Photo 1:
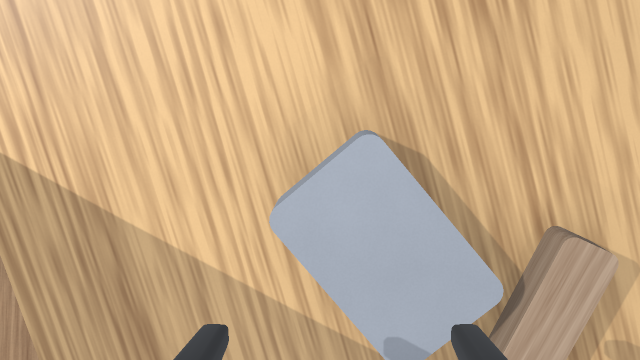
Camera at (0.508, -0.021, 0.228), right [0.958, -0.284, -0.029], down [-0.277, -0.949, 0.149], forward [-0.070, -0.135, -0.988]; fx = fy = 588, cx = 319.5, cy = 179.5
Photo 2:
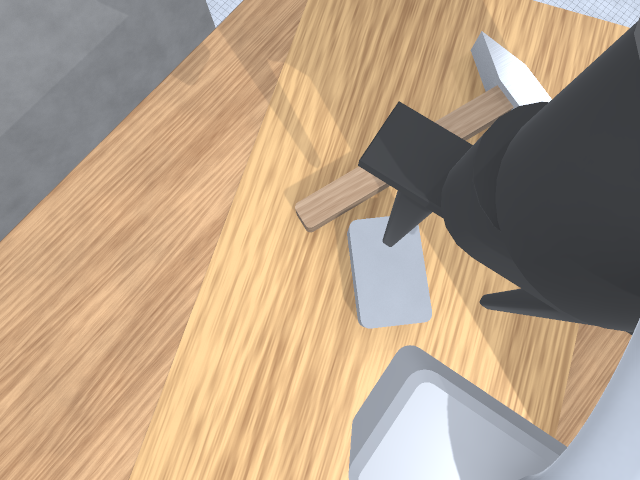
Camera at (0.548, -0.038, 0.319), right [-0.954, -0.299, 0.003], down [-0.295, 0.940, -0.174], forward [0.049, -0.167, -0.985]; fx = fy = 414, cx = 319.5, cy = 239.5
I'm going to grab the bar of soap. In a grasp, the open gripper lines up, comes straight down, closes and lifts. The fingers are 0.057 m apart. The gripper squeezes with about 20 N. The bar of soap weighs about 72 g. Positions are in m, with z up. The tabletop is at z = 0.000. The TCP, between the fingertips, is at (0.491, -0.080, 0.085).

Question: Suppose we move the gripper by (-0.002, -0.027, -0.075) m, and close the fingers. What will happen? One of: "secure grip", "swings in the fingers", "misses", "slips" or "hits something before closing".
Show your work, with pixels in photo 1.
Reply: Open fingertips: (280, 321) and (427, 321)
Their height above the table: 0.010 m
Way in: a finger hits the bar of soap at (435, 342).
Answer: hits something before closing

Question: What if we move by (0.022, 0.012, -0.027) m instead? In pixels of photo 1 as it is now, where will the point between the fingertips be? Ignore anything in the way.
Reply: (399, 242)
